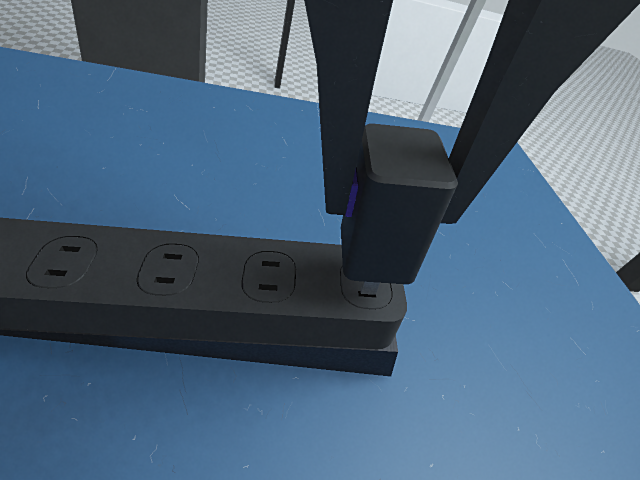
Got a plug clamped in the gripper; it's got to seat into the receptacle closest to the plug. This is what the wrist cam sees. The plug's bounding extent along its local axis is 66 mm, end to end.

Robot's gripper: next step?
It's lined up and straight, so slide it straight in.
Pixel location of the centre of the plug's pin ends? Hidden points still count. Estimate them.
(366, 281)
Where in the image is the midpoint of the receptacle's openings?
(365, 282)
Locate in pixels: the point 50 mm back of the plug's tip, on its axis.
(394, 191)
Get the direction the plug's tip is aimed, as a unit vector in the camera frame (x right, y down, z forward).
[-0.12, 0.70, 0.71]
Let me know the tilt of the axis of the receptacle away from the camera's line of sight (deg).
40 degrees
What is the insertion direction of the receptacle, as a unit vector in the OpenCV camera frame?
[-0.12, 0.70, 0.70]
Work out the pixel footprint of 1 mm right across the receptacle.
2.3
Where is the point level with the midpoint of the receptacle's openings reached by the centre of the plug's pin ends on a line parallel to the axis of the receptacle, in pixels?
(366, 283)
